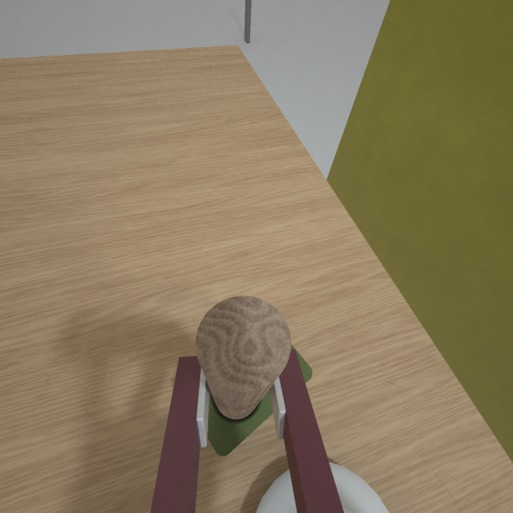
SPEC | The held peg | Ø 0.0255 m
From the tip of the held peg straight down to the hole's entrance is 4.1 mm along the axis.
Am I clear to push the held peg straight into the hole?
Yes. It's lined up and straight, so guide it straight in.
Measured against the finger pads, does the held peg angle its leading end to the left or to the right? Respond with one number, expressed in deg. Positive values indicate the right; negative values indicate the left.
-1
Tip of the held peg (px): (236, 394)
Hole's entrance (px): (236, 394)
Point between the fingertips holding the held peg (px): (238, 365)
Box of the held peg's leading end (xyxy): [214, 370, 258, 419]
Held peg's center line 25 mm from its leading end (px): (237, 387)
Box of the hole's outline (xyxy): [212, 369, 260, 421]
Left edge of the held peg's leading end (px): (214, 393)
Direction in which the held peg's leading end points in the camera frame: [-0.08, 0.55, 0.83]
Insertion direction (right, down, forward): [-0.07, 0.55, 0.83]
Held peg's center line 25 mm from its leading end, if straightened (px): (237, 387)
